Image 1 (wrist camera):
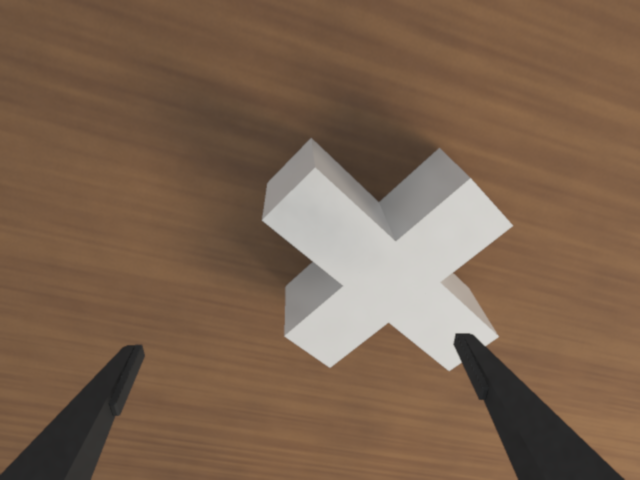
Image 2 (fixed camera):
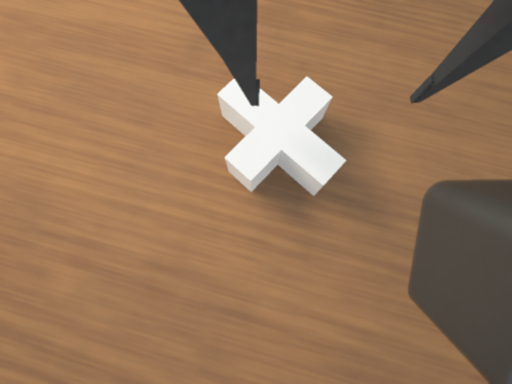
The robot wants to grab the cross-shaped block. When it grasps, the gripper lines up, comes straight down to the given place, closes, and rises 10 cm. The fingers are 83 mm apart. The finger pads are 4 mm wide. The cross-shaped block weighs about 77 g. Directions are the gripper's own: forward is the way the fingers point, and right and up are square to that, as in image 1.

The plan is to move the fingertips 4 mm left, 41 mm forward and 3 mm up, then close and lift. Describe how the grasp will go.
A finger hits the cross-shaped block on the way in.

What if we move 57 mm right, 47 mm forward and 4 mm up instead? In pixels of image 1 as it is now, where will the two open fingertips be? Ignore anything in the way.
[342, 242] and [565, 237]

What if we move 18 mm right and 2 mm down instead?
[214, 353] and [515, 342]
